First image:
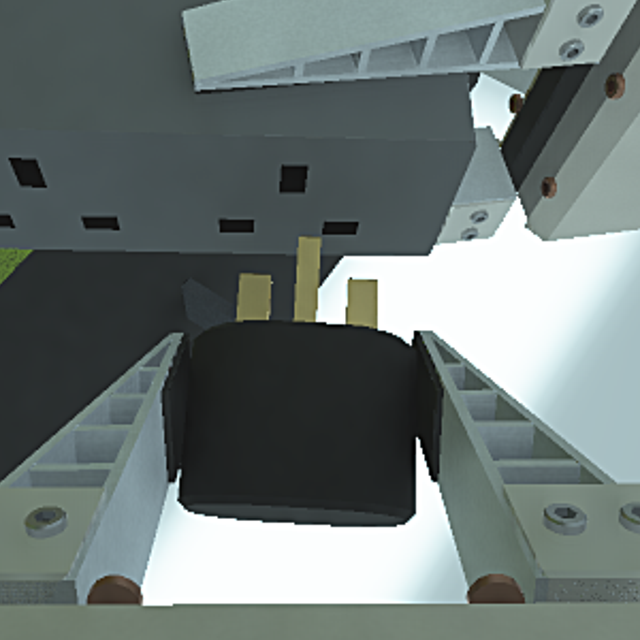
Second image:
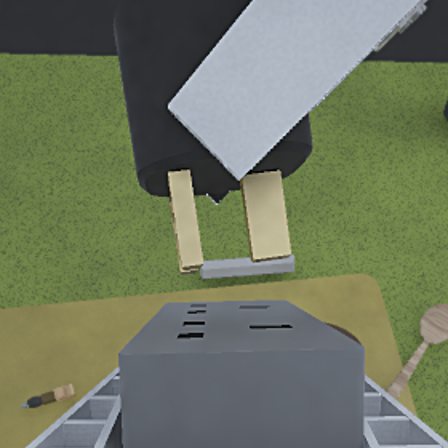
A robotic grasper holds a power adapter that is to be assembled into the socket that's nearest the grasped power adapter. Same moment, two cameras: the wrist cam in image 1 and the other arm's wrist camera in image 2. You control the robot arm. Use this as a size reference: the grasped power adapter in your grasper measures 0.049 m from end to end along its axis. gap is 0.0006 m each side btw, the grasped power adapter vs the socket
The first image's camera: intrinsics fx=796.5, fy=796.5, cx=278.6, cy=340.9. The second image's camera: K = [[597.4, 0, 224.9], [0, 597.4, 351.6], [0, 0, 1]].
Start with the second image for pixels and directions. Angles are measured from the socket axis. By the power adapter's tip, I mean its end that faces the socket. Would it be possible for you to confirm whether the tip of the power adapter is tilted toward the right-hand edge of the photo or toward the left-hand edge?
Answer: It is tilted toward the right-hand edge.
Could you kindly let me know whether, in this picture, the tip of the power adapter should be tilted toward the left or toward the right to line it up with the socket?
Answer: The tip should be tilted toward the left.
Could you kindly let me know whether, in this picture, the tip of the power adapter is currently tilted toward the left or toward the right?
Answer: The tip is tilted toward the right.
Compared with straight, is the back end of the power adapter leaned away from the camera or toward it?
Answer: Away from the camera
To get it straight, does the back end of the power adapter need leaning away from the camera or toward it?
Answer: Toward the camera
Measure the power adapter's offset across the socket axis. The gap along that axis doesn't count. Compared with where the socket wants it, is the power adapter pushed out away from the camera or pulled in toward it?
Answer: Pulled in
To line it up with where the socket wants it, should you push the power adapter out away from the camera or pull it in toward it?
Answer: Push out
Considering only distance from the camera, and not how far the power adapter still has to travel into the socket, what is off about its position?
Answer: It is too close to the camera
